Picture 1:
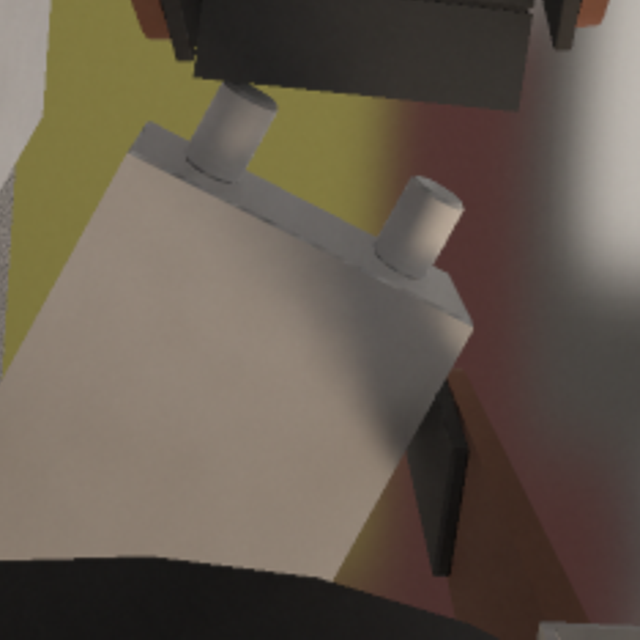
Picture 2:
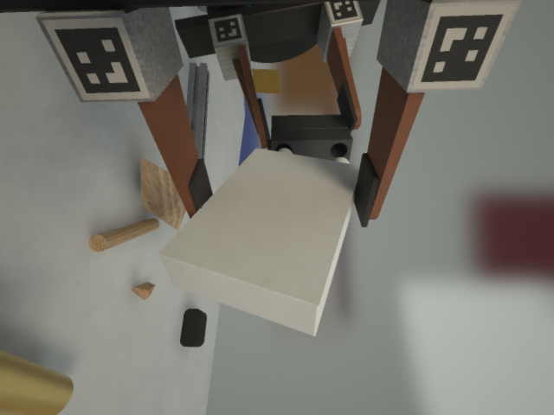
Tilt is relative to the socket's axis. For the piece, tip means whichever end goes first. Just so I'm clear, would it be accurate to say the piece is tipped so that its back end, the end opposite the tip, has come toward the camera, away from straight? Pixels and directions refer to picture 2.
Yes

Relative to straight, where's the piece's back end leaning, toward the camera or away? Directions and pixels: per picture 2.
It's leaning toward the camera.

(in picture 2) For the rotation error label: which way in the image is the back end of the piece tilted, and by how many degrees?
Left, 21°

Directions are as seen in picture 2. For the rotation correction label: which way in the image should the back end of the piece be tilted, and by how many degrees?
Right, 21°

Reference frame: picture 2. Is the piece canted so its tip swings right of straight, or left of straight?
Right
